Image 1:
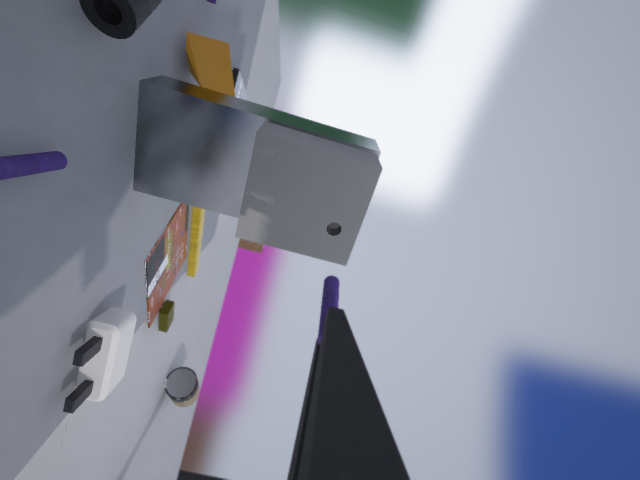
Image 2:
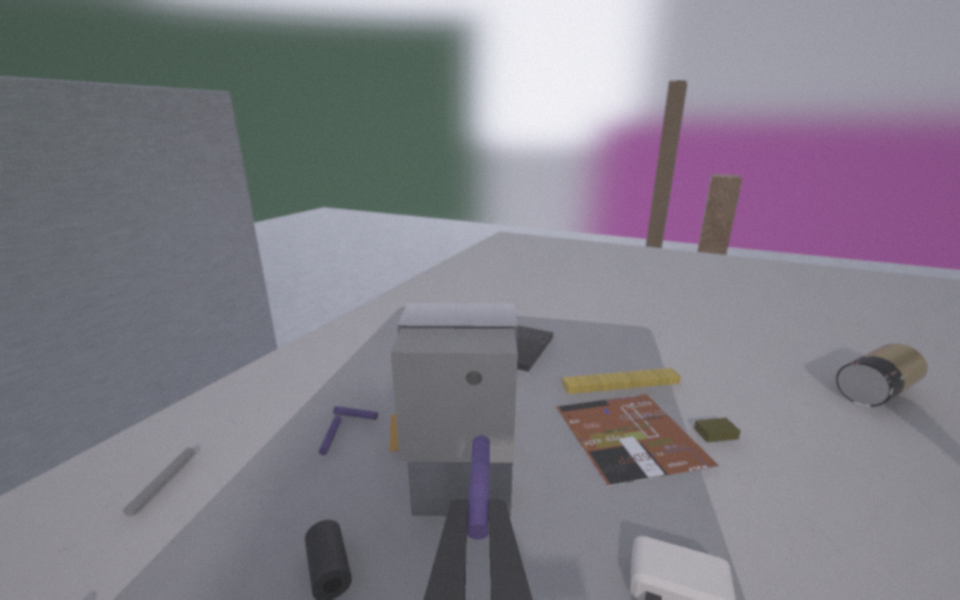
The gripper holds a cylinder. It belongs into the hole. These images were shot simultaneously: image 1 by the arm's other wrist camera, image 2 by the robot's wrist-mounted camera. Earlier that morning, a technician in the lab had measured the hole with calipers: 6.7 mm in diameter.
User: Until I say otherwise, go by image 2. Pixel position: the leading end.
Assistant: (481, 442)
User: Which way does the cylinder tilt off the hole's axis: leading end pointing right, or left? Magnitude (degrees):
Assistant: Right, 1.2 degrees
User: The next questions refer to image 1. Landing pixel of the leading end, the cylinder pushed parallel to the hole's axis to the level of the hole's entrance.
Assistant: (331, 235)
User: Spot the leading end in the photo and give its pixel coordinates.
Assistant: (331, 282)
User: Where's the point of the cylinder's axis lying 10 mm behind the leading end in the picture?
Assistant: (330, 297)
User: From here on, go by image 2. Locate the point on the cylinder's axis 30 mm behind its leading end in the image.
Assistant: (477, 525)
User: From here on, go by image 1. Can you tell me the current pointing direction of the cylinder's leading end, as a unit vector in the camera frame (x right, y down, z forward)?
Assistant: [0.07, -0.43, 0.90]
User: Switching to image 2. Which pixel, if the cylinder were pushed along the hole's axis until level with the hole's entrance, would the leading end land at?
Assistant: (482, 378)
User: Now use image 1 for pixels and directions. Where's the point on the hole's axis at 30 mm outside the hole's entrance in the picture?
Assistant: (334, 263)
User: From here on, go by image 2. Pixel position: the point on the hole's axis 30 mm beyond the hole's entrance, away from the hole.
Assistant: (471, 426)
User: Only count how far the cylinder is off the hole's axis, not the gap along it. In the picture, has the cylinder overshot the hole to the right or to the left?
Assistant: It has overshot to the right.
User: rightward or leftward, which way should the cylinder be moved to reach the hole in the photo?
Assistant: leftward
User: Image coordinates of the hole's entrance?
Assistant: (474, 378)
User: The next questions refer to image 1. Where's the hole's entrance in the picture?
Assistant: (333, 229)
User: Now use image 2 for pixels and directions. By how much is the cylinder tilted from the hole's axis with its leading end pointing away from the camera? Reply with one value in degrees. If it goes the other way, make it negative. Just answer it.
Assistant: -2.9
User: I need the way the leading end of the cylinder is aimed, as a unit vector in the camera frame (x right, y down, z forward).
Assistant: [0.04, -0.41, 0.91]
